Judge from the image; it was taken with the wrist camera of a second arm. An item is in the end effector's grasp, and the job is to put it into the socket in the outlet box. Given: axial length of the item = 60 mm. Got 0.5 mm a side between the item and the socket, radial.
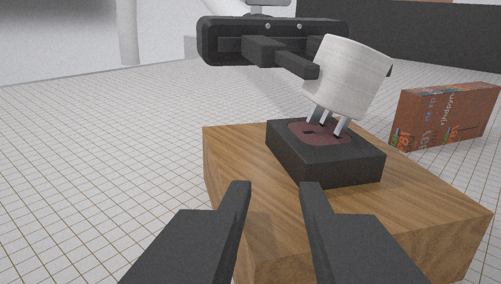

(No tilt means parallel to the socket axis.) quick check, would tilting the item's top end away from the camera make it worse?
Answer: yes
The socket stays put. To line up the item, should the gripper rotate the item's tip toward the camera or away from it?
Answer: Rotate the tip 10.9° away from the camera.
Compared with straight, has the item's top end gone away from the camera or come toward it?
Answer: Away
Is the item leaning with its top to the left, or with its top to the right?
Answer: Top to the right
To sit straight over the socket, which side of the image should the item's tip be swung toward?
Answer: Right
